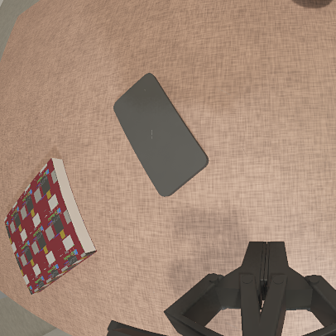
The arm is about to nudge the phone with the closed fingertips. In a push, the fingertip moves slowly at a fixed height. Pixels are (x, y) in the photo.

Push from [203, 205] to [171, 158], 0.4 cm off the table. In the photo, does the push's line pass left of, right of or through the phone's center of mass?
Through it

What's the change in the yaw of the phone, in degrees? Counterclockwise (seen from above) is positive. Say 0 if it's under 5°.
0
